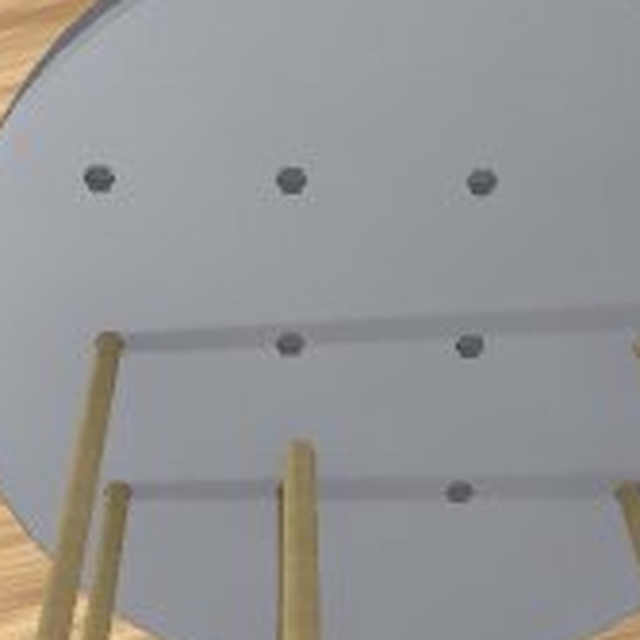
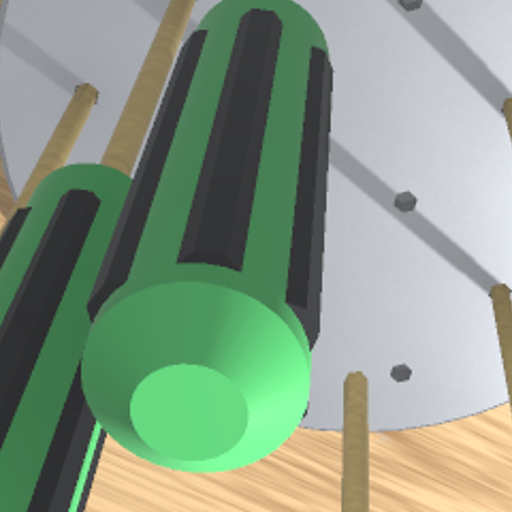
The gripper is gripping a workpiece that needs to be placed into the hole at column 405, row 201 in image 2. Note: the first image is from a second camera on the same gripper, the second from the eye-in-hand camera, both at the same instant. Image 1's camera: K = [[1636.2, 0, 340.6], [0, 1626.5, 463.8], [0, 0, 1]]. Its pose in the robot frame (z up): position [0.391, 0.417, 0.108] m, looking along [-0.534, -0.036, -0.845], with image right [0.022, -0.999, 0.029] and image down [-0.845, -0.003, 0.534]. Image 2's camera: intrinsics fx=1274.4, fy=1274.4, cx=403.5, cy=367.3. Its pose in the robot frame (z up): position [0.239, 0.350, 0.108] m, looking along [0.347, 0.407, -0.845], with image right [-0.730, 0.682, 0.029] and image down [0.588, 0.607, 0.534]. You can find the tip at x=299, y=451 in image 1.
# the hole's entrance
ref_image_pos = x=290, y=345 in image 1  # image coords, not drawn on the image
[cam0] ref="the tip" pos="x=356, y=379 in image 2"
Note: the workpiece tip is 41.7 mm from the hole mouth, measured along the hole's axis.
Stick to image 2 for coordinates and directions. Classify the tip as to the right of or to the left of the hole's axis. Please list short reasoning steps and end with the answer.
Tip at x=356, y=379, hole at x=405, y=201
Gap along the axis ≈ 41.7 mm
Pushed straight in, it lands at x=356, y=238
Its miss has a component of 49.9 px to the left
Scale that way ≈ 6.31 px/mm
Offset = 49.9 / 6.31 = 7.9 mm
Answer: left
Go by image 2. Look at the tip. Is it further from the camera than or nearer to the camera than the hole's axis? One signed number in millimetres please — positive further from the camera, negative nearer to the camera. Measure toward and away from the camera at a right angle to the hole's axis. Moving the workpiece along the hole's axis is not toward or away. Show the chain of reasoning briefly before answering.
Image 2: tip at x=356, y=379, hole at x=405, y=201
Image 1: tip at x=299, y=451, hole at x=290, y=345
Let g be the gap along the axis, d the offset away from image 2's camera, and s the offset to the right in image 2
s ≈ -7.9 mm
In image 2 it looks 22.8 mm out along the axis: 0.42 g + 0.91 d + 0.04 s = 22.8
In image 1 it looks 10.8 mm out along the axis: 0.47 g - 0.6 d + 0.65 s = 10.8
Solving: g = 41.7 mm, d = 6.1 mm
Answer: 6.1
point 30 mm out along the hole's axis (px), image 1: x=291, y=471
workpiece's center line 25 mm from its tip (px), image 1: x=301, y=598
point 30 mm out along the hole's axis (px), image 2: x=412, y=294
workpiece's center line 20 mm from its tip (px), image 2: x=355, y=471
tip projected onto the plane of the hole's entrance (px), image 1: x=297, y=274
